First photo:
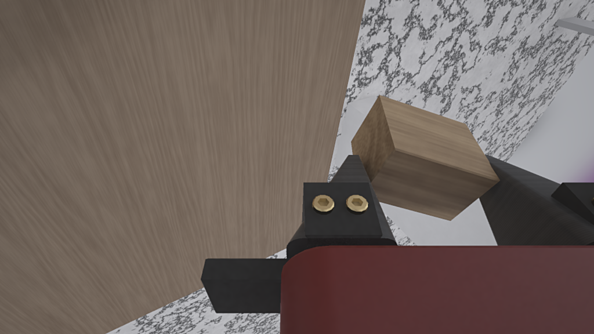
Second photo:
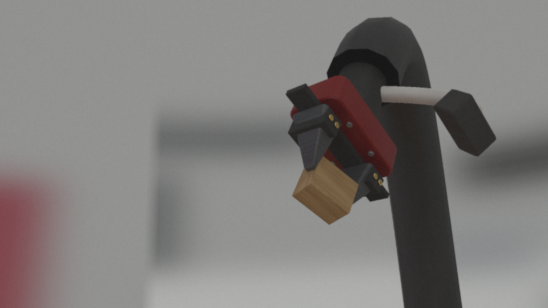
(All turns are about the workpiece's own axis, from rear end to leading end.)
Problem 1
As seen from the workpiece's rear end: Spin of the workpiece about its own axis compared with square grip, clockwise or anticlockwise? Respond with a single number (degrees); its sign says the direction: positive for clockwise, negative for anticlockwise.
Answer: +18
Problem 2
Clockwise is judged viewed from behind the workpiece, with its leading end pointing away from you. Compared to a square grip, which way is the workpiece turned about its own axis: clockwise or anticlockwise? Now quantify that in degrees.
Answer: Clockwise, 18°
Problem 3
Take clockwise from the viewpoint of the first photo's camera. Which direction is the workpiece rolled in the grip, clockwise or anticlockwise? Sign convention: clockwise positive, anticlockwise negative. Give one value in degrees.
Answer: +18
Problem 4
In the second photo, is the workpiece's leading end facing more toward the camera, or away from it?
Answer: Toward
